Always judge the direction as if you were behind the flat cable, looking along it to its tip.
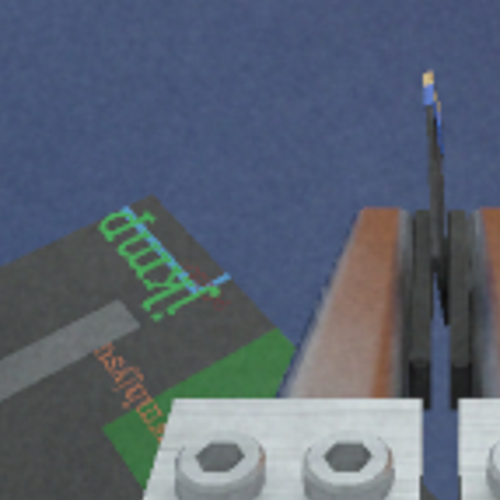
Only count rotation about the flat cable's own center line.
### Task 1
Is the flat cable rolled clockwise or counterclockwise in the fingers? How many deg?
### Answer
Counterclockwise, 9.8 degrees
